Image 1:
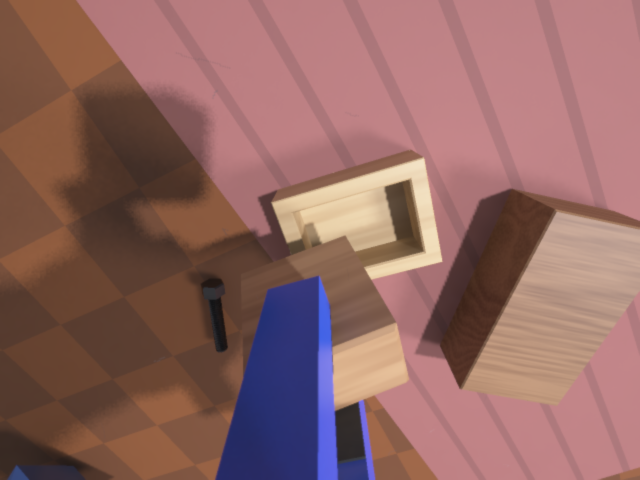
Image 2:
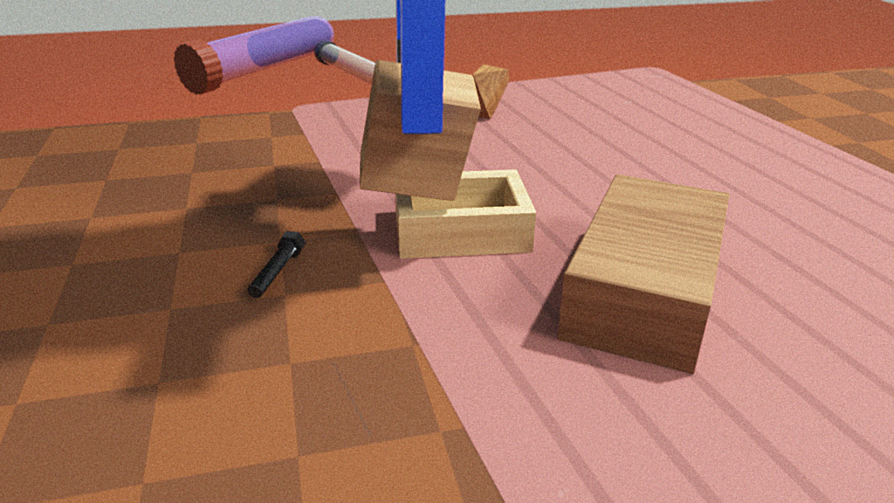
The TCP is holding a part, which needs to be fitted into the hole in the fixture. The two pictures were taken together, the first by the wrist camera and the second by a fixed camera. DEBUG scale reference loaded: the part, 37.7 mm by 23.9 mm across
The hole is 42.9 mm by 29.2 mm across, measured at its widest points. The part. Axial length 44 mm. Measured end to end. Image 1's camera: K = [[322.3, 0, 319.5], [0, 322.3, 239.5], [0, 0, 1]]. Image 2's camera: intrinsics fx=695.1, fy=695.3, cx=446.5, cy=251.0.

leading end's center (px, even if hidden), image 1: (303, 278)
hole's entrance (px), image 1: (359, 233)
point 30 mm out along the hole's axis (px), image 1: (369, 273)
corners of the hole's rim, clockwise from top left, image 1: (292, 213), (409, 179), (424, 252), (316, 280)
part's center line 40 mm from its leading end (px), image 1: (330, 371)
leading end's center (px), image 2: (405, 179)
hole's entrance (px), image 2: (461, 191)
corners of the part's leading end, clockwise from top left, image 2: (362, 158), (446, 169), (450, 200), (362, 189)
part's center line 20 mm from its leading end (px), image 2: (415, 137)
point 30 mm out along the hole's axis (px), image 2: (463, 124)
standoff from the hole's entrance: 9.9 mm
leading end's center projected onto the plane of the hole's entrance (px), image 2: (406, 201)
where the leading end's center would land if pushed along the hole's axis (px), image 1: (305, 265)
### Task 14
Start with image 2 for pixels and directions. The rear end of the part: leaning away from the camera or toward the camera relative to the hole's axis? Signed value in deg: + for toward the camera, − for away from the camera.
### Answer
10
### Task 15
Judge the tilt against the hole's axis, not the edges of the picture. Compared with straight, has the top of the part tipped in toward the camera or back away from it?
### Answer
It has tipped 10 degrees in toward the camera.
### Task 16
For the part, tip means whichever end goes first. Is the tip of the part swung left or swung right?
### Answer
It's swung left.
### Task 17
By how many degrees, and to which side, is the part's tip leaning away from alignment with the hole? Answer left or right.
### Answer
12 degrees, left
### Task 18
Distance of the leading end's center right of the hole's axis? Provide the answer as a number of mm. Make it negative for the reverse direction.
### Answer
-23.0
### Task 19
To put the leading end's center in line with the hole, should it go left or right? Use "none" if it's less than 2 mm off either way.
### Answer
right
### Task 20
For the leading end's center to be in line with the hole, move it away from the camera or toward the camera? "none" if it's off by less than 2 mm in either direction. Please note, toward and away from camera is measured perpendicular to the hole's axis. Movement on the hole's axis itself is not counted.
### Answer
away
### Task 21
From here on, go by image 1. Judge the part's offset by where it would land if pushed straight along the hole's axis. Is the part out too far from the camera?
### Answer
Yes
